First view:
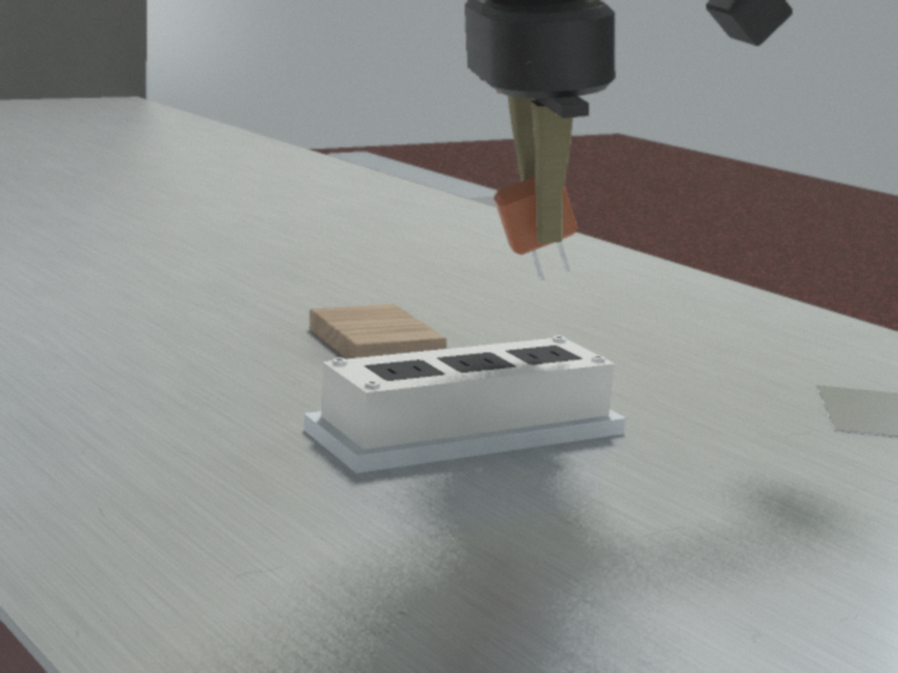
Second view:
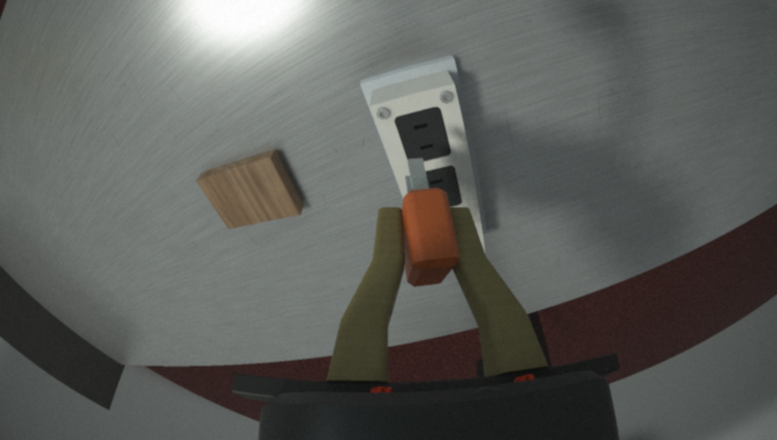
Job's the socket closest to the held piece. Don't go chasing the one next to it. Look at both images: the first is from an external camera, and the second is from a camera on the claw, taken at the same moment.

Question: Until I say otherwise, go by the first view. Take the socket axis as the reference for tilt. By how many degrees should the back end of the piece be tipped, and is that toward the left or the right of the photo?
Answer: 20°, toward the right.
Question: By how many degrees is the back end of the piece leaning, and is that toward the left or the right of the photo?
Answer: 20°, toward the left.
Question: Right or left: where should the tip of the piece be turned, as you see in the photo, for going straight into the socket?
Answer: left
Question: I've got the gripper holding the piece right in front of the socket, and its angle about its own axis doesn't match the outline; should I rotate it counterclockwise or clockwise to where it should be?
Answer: Rotate it 18° counterclockwise.
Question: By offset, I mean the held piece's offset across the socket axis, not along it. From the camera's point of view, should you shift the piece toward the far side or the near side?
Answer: The near side
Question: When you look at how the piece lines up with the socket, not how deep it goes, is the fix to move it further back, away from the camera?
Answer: No
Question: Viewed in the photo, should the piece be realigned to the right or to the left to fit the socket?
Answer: Left
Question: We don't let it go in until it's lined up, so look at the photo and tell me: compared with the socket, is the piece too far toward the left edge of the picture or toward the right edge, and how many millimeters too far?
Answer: Toward the right edge, 1.8 mm
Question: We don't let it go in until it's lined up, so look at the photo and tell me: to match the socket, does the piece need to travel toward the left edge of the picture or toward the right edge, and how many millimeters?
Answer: Toward the left edge, 1.8 mm
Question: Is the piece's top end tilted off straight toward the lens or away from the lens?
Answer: Toward the lens, 15 degrees.
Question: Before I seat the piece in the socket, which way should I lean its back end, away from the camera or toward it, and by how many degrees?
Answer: Away from the camera, by 15 degrees.
